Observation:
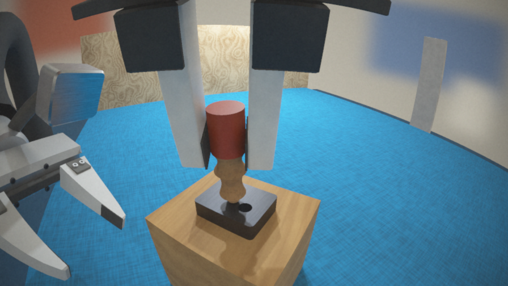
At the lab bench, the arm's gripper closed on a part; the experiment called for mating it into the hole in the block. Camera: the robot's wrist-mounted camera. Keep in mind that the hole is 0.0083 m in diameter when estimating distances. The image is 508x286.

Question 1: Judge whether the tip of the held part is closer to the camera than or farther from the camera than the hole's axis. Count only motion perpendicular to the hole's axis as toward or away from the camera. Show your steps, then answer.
Leading end at x=233, y=198, hole at x=245, y=207
Gap along the axis ≈ 1.2 mm
Pushed straight in, it lands at x=233, y=200
Its miss has a component of 7.4 px farther from the camera
Scale that way ≈ 1.09 px/mm
Offset = 7.4 / 1.09 = 6.8 mm
Answer: Farther
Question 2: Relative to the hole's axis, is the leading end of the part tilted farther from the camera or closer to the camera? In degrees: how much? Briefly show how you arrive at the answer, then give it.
Leading end at x=233, y=198
50 mm back along its center line: x=226, y=121
If it were straight, that would be at x=232, y=117
The difference has a component of 3.6 px closer to the camera
At about 0.68 px/mm, that's 3.6 / 0.68 = 5.3 mm
Its top leans asin(5.3 / 50) = 6° that way, so its leading end points farther from the camera
Answer: 6° farther
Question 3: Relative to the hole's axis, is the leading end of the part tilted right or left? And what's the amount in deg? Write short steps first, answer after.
Leading end at x=233, y=198
50 mm back along its center line: x=226, y=121
If it were straight, that would be at x=232, y=117
The difference has a component of 5.6 px left
At about 2.07 px/mm, that's 5.6 / 2.07 = 2.7 mm
Its top leans asin(2.7 / 50) = 3° that way, so its leading end points right
Answer: 3° right
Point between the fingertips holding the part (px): x=227, y=155
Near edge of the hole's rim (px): x=245, y=212
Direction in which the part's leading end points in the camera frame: [0.02, 0.86, 0.51]
